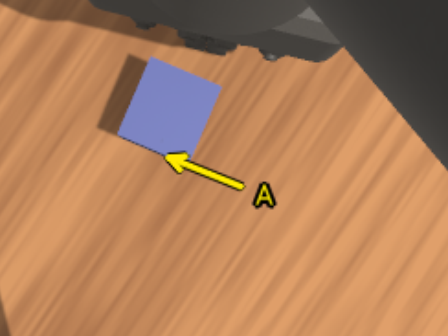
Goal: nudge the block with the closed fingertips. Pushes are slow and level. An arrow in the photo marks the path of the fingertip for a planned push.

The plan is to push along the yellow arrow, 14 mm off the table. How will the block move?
It slides, and turns clockwise by about 30° (seen from above).
